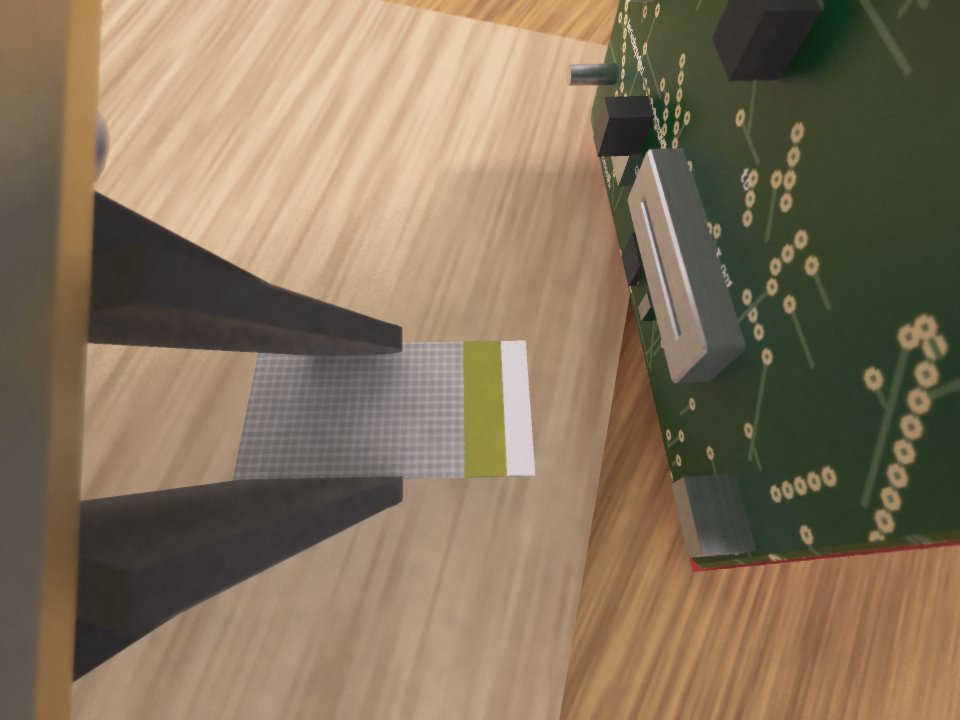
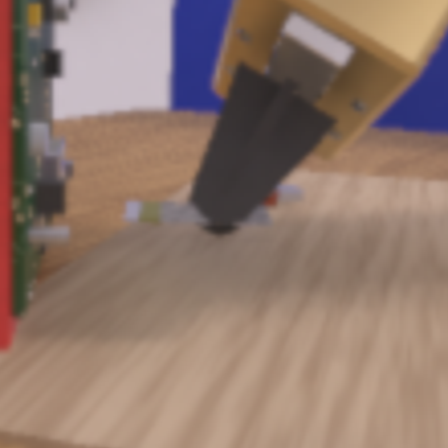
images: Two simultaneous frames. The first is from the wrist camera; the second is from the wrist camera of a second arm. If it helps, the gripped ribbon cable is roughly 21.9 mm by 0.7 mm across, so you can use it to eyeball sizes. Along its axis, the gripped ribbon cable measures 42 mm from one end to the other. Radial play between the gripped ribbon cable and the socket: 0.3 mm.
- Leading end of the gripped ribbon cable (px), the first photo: x=529, y=404
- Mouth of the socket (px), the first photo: x=659, y=263
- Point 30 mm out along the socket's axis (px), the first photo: x=441, y=273
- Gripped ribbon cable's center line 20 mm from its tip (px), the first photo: x=397, y=406
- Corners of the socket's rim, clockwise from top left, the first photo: x=643, y=196, x=679, y=333, x=676, y=337, x=641, y=202
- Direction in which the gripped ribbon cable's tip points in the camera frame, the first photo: [1.00, -0.01, 0.04]
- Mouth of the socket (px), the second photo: x=62, y=164
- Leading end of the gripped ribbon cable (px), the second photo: x=125, y=210
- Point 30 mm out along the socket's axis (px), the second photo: x=171, y=166
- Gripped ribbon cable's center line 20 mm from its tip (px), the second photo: x=194, y=213
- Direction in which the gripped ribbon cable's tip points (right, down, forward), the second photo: [-1.00, -0.03, 0.01]
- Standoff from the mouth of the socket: 18 mm
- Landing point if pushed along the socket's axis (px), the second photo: x=64, y=209
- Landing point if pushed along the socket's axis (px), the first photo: x=644, y=397

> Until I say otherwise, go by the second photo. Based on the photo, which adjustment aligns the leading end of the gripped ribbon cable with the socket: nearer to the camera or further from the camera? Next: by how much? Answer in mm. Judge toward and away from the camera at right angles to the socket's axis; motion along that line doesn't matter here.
17 mm nearer

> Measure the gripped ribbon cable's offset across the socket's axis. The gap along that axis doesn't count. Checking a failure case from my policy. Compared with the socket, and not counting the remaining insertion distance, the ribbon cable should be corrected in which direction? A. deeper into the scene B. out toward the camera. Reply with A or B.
B

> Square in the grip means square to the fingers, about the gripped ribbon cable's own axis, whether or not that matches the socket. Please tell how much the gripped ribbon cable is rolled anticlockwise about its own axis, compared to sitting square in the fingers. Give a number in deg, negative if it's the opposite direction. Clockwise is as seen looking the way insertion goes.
23.4

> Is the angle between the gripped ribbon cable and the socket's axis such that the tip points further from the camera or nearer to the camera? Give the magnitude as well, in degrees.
2.9 degrees further

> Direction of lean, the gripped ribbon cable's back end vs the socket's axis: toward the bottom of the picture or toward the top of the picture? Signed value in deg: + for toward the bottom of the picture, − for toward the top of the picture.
0.8

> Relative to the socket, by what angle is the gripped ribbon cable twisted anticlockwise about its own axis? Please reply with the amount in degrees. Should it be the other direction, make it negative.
3.0

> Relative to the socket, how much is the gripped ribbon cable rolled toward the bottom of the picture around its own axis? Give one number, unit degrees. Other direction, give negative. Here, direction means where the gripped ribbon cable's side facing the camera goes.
3.0
